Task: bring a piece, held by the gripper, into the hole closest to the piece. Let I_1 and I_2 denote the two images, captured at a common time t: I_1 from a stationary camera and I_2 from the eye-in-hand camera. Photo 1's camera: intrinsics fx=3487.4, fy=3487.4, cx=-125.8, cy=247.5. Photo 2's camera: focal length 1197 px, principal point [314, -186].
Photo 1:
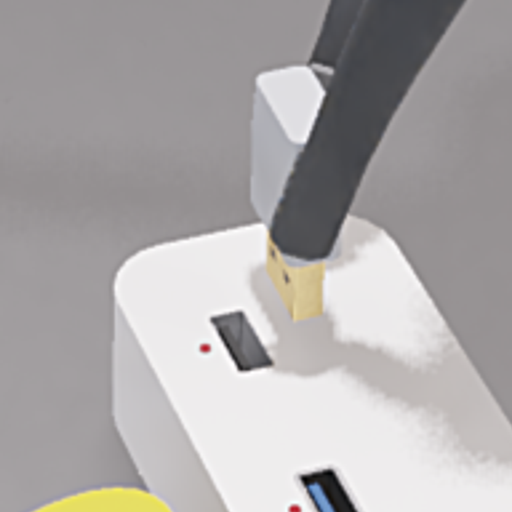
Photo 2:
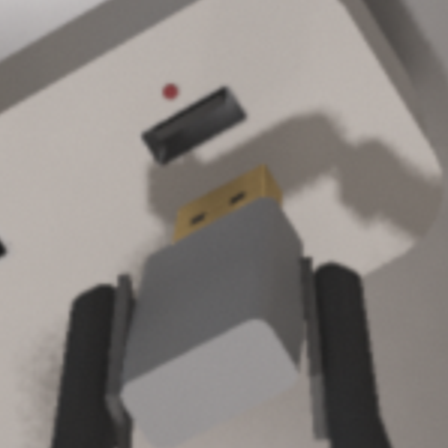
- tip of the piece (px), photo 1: [293, 292]
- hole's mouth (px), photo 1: [241, 341]
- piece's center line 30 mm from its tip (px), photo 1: [299, 129]
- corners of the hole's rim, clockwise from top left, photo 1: [208, 317], [242, 310], [274, 365], [239, 373]
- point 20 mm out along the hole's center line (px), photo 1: [245, 232]
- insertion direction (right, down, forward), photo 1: [0.04, 0.77, 0.64]
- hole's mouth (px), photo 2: [193, 126]
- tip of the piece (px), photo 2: [230, 200]
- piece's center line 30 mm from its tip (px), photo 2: [212, 355]
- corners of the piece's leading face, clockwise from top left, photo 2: [177, 207], [264, 161], [283, 192], [196, 237]
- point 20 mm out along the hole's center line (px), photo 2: [185, 207]
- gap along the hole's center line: 6.6 mm
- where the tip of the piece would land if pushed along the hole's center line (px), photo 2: [231, 173]
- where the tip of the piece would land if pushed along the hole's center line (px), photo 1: [291, 327]
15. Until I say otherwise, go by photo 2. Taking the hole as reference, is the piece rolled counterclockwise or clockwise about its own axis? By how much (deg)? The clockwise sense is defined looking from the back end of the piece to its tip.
clockwise, 0.9 degrees
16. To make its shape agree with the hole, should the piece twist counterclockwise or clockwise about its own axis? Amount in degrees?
counterclockwise, 0.9 degrees
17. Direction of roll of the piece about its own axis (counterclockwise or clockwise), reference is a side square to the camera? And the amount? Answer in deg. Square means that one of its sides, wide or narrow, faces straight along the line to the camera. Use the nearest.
counterclockwise, 36.0 degrees
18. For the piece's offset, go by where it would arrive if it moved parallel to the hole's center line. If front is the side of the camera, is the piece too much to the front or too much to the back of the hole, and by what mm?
Too much to the back, 6.2 mm.
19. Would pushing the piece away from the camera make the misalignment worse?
Yes
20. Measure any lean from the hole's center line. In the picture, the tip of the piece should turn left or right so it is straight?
left
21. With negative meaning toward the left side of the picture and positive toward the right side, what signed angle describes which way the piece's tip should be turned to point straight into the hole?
-2.4°
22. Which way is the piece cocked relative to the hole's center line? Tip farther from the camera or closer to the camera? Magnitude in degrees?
farther, 0.3 degrees
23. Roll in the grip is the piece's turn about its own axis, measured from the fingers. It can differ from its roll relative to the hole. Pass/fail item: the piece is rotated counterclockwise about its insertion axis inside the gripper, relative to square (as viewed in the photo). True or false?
True
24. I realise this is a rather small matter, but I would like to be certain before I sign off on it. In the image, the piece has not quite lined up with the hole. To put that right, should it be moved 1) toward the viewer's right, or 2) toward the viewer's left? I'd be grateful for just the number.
2
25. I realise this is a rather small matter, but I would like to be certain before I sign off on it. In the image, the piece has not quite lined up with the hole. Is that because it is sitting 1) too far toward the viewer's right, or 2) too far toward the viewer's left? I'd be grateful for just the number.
1
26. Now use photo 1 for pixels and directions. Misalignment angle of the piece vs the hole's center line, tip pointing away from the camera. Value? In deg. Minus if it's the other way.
+2.3
